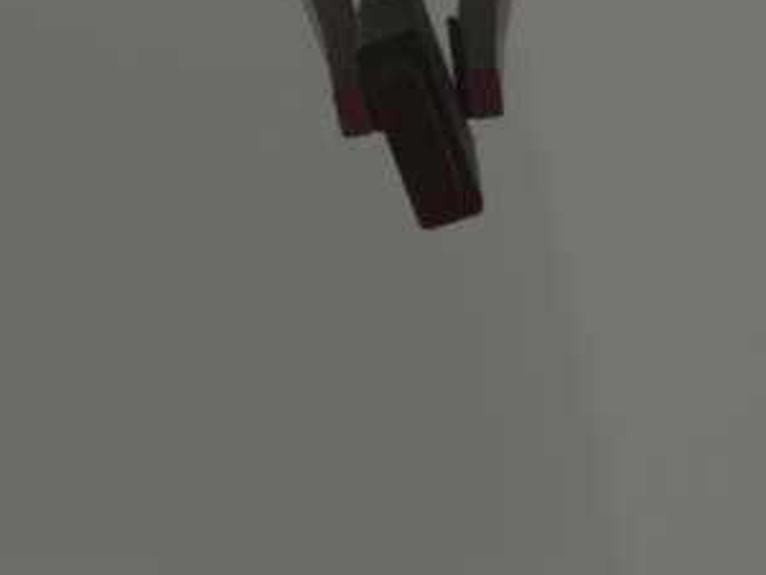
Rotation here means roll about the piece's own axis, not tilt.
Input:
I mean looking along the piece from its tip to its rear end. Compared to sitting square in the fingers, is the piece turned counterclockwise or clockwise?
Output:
Counterclockwise
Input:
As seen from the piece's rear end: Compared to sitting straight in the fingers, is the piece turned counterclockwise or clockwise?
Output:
Clockwise
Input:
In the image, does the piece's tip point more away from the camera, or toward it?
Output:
Toward
